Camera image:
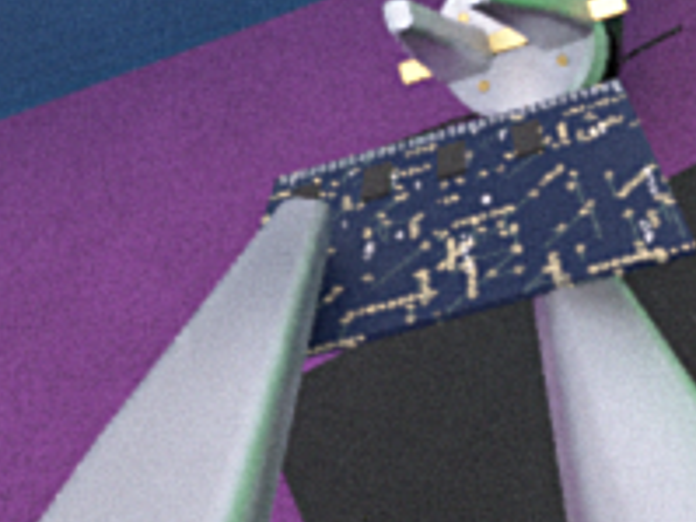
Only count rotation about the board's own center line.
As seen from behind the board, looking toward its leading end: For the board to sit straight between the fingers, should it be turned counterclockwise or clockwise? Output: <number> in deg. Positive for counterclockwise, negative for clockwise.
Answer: -19

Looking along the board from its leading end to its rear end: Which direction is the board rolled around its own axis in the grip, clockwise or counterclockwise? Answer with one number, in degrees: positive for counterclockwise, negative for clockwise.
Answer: -19
